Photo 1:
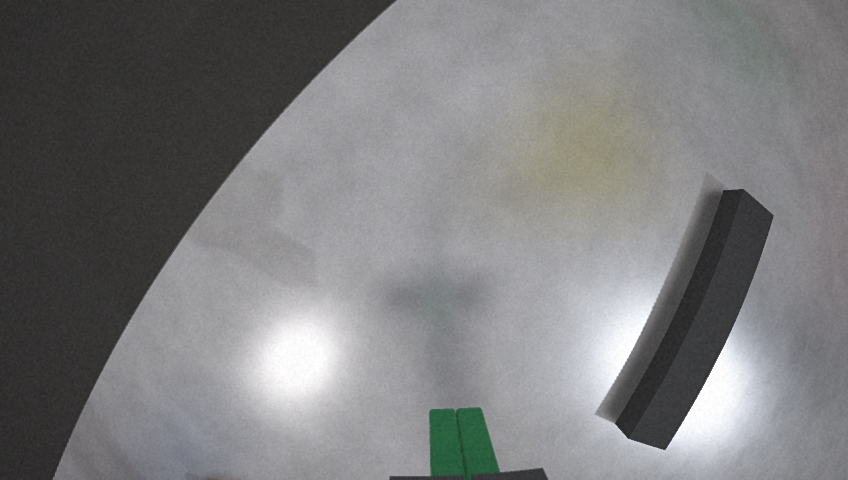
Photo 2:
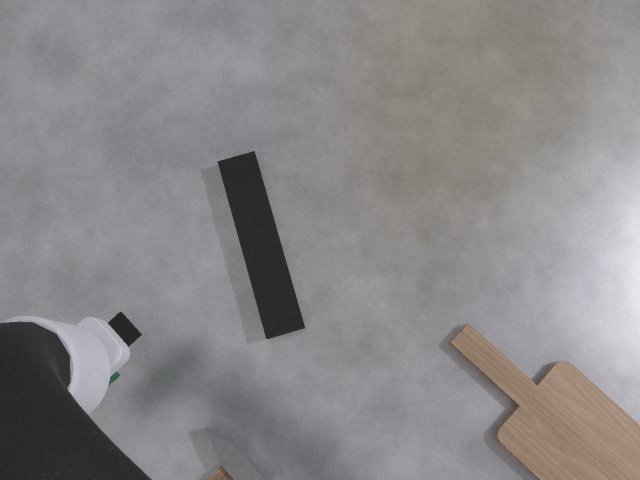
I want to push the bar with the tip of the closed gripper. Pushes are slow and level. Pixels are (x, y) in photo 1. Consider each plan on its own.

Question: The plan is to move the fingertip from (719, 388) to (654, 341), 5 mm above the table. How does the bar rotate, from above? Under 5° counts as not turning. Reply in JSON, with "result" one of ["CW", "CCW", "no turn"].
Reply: {"result": "CW"}

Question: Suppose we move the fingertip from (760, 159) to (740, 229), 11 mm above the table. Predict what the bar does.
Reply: It slides along with almost no turn.

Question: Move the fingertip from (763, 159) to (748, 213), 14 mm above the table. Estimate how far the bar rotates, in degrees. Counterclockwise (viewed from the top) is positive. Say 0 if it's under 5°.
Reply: 0

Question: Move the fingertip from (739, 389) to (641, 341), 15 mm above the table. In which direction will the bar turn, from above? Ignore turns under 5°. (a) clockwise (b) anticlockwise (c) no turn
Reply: a

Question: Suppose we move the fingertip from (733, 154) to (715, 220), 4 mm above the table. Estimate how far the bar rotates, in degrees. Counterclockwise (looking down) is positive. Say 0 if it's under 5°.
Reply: 0

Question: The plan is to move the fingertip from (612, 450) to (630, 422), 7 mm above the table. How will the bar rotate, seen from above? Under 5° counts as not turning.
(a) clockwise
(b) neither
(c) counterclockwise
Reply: b

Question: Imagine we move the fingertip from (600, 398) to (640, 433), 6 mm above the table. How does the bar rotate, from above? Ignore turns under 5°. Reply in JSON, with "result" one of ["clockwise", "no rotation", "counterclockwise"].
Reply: {"result": "counterclockwise"}

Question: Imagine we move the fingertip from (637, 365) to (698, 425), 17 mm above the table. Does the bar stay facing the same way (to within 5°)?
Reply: No.

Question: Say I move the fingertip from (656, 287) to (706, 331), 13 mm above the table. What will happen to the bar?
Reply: It slides, and turns counterclockwise by about 20° (seen from above).

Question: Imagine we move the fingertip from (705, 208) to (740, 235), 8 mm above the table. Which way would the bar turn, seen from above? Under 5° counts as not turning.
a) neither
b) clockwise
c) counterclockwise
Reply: b

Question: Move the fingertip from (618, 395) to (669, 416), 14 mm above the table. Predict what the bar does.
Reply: It slides, and turns counterclockwise by about 20° (seen from above).

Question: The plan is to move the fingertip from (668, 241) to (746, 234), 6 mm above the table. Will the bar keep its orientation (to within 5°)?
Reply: No

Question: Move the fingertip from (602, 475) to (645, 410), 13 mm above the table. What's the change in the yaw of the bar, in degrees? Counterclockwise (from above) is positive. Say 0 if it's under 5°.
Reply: 0

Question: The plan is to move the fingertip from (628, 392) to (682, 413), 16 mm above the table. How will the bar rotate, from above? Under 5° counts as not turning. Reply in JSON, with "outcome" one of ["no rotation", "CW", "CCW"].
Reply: {"outcome": "CCW"}

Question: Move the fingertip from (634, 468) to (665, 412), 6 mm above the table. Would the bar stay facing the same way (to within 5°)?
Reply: Yes

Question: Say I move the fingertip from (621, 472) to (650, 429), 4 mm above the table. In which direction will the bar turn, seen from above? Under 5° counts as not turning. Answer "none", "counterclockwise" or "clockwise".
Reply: none
